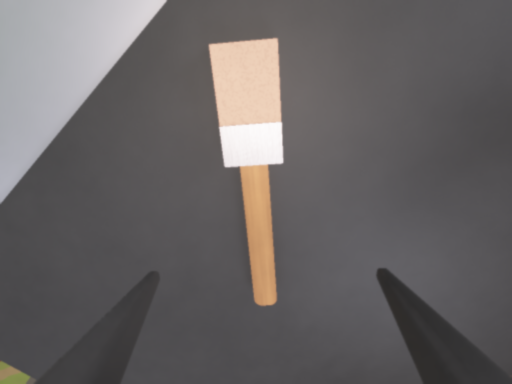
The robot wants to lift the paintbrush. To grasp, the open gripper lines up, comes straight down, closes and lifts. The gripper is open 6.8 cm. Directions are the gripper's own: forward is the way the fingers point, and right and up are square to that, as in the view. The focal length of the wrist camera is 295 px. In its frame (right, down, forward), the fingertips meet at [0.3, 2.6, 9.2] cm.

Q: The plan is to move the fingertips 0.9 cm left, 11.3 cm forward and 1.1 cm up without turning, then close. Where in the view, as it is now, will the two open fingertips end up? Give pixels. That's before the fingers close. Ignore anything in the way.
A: [198, 143] and [303, 140]

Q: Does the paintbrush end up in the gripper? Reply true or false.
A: true

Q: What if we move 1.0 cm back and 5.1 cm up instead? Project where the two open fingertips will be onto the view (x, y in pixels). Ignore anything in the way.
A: [102, 117] and [429, 107]

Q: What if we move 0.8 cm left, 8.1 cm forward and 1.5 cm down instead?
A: [193, 201] and [309, 199]
